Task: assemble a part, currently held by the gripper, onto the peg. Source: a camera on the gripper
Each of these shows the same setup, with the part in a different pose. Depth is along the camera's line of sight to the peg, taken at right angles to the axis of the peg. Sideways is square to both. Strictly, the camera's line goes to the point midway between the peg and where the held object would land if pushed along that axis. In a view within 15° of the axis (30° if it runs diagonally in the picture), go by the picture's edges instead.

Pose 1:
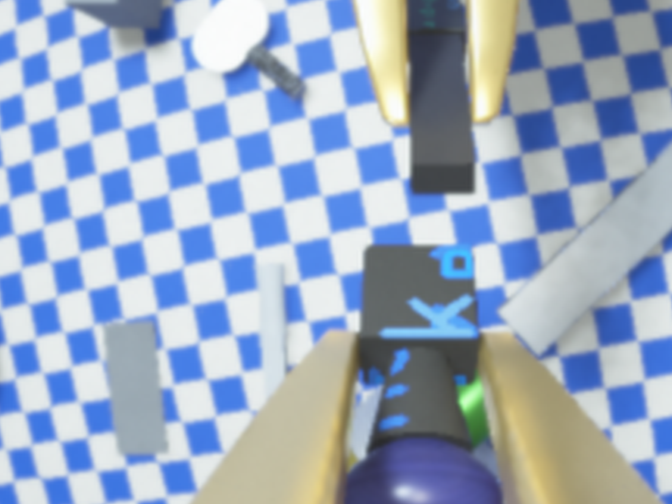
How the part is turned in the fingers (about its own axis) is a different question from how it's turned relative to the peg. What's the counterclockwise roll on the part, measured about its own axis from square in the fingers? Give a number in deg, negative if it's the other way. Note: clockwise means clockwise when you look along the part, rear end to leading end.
1

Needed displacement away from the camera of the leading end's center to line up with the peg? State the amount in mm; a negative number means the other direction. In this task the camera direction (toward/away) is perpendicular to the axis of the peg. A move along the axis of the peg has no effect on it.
-1.3

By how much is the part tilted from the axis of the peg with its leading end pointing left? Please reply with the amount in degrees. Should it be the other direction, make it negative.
0

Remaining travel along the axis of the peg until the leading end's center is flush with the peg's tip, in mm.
20.3 mm

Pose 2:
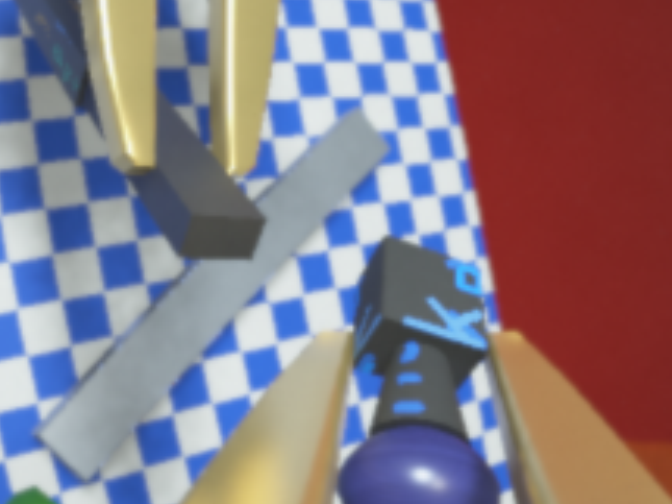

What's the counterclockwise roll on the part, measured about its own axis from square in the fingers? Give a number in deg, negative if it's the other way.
-24

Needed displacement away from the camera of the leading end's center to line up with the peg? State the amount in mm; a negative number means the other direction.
-26.5

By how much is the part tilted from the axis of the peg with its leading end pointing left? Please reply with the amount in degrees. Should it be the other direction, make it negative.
-30

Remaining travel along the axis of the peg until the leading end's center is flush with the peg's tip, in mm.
5.1 mm

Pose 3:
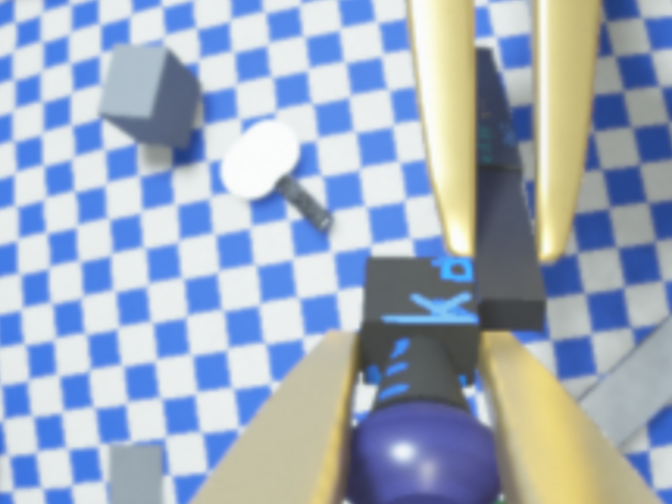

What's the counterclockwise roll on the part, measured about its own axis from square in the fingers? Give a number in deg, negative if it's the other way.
0

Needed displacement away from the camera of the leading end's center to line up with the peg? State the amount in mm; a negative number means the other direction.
10.1

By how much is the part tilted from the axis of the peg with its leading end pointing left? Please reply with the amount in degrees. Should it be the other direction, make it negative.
1

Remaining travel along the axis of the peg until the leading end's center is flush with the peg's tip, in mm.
4.7 mm

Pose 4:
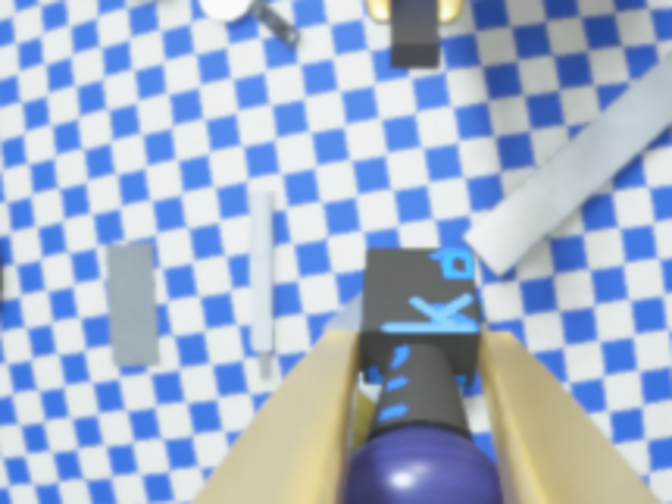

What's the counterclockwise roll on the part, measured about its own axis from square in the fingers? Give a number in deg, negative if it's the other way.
0

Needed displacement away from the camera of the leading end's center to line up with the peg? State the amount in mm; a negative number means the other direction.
0.0

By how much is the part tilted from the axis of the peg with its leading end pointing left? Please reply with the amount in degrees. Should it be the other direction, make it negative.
0

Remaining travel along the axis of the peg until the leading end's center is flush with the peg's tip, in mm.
69.8 mm

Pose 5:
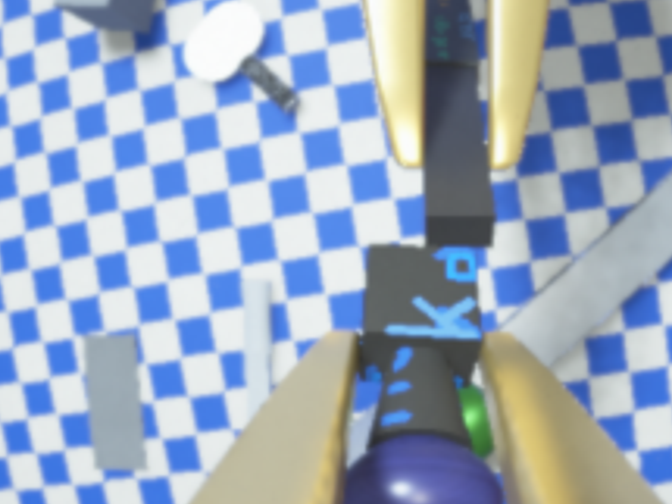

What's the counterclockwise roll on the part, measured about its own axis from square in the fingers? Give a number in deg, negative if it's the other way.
-5

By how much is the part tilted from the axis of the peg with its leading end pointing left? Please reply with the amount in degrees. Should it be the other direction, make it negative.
0

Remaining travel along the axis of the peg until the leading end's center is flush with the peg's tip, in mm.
8.9 mm

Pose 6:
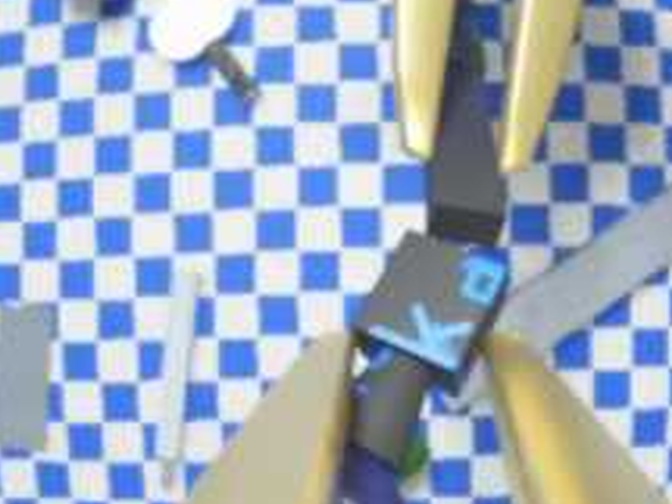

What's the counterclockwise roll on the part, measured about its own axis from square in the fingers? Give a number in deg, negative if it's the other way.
5

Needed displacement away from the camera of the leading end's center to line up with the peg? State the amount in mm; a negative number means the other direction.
-1.1

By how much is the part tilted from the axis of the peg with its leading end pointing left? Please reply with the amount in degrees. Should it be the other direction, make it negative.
-29

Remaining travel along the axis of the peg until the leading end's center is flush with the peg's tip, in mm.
7.6 mm

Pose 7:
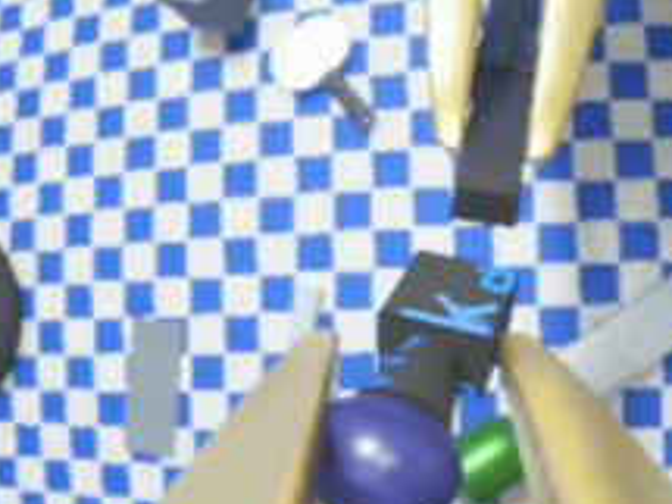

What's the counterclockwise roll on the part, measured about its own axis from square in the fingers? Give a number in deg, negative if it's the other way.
-2

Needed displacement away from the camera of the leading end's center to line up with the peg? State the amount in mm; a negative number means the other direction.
-5.0

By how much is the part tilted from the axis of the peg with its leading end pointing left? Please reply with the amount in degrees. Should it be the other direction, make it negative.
-10

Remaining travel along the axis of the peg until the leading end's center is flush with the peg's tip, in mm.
15.2 mm

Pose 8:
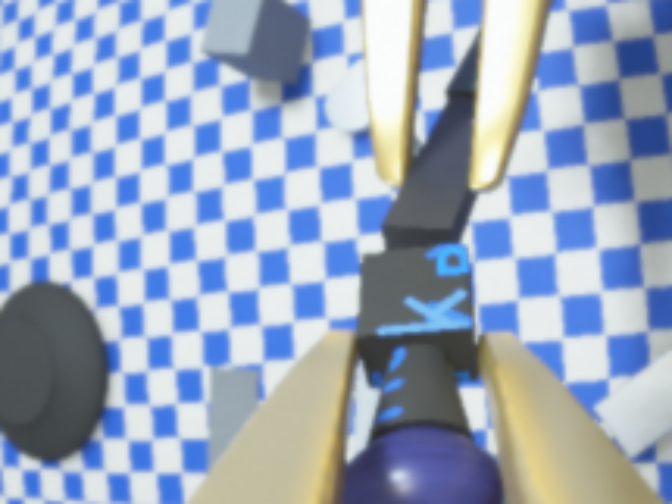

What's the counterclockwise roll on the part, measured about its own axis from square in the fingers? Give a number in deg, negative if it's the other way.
8

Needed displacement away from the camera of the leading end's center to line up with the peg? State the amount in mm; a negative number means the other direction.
-0.5

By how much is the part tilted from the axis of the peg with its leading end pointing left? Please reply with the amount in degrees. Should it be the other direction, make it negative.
16

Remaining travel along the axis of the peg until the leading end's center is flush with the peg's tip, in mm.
5.9 mm
